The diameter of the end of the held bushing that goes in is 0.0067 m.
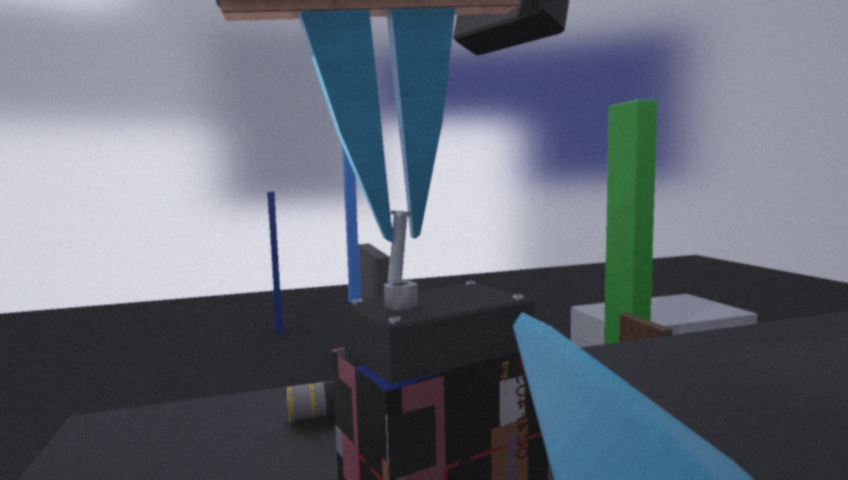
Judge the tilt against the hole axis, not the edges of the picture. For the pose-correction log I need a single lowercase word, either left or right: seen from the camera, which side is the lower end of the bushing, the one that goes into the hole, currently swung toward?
left

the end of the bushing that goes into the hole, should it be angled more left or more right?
right

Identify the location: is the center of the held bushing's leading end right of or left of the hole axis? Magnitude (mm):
2.5 mm left

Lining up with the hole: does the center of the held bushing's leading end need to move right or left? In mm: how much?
2.5 mm right

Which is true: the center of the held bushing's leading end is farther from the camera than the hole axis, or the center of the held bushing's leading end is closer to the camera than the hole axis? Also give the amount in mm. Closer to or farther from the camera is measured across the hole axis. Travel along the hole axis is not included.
Can't tell exactly from this view: somewhere between 4.0 mm closer and 6.0 mm farther. A closer look or another angle would help.
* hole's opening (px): (400, 283)
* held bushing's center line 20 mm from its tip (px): (398, 238)
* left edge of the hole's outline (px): (392, 283)
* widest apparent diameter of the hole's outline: 17 px
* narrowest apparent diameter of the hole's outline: 3 px
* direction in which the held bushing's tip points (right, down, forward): [-0.09, 0.99, 0.09]
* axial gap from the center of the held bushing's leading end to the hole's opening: 1.6 mm
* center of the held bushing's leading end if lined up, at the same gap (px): (400, 280)
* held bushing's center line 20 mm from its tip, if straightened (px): (393, 238)
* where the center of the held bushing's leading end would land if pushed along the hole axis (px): (395, 284)
